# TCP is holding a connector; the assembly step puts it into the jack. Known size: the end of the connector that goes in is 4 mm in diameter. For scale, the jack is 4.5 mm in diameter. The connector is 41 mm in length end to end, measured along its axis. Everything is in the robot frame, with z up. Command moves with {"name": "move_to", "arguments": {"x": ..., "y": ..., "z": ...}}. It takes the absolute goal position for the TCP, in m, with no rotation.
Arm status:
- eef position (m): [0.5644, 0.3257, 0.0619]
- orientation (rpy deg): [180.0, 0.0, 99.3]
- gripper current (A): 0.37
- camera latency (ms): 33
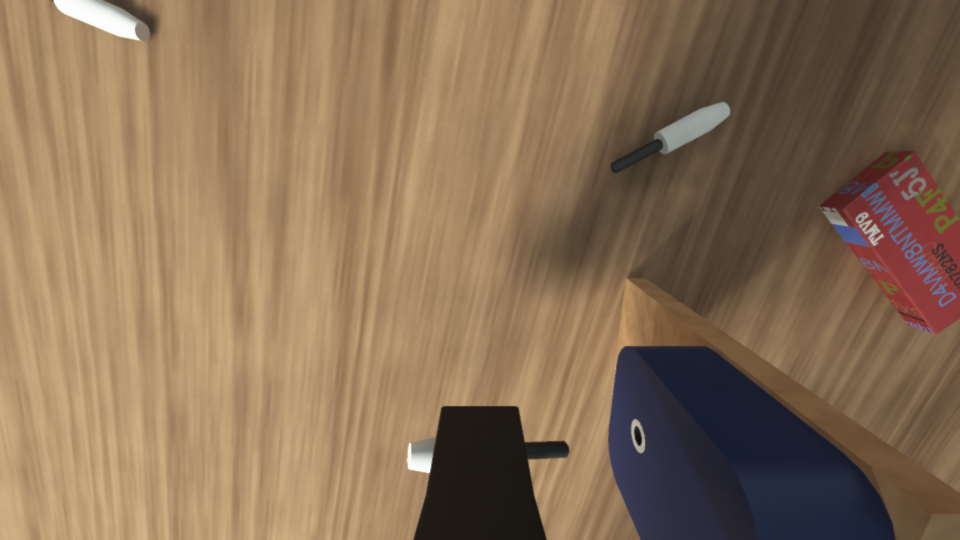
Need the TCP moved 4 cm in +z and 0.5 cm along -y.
{"name": "move_to", "arguments": {"x": 0.5644, "y": 0.3207, "z": 0.1019}}
